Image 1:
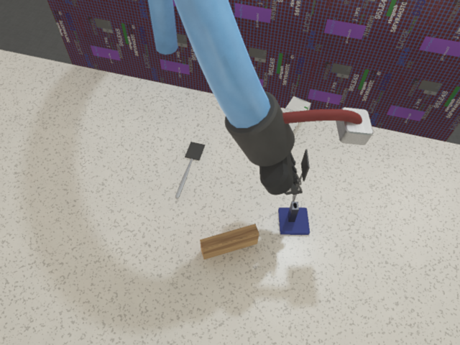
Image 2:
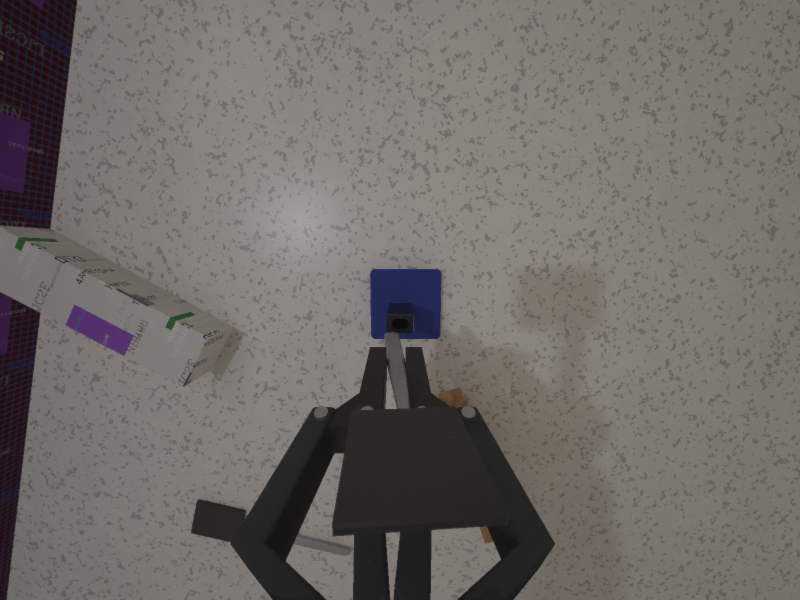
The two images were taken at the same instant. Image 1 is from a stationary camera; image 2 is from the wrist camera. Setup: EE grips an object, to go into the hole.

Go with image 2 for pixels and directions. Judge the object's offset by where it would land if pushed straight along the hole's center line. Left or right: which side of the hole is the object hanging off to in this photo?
left

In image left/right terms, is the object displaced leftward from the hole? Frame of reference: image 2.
Yes

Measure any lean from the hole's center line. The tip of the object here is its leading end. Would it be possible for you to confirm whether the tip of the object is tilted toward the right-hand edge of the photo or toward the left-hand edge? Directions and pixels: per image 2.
It is tilted toward the left-hand edge.

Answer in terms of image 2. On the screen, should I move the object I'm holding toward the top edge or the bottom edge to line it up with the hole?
top

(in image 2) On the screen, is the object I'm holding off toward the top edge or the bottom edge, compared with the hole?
bottom

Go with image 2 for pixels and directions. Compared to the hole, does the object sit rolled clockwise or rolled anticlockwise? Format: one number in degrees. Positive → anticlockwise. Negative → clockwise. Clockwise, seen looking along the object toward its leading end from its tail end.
1

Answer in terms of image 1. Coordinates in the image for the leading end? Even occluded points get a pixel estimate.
(293, 200)

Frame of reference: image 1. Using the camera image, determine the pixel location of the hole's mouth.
(295, 205)

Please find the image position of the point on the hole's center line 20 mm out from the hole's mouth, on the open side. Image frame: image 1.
(297, 199)

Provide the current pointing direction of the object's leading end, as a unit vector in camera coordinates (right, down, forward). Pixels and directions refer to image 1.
[-0.02, 0.50, 0.86]

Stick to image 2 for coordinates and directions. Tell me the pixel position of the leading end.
(391, 334)

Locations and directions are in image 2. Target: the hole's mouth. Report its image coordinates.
(400, 323)

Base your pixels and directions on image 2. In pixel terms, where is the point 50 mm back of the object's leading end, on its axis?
(396, 363)

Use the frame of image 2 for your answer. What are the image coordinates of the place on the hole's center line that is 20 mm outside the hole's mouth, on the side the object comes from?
(400, 332)

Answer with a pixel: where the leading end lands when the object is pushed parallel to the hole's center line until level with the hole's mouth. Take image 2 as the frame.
(391, 330)

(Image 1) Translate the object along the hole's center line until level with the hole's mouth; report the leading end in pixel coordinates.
(292, 202)

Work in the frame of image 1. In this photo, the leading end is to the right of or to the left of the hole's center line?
Left

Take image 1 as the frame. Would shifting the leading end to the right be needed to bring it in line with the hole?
Yes
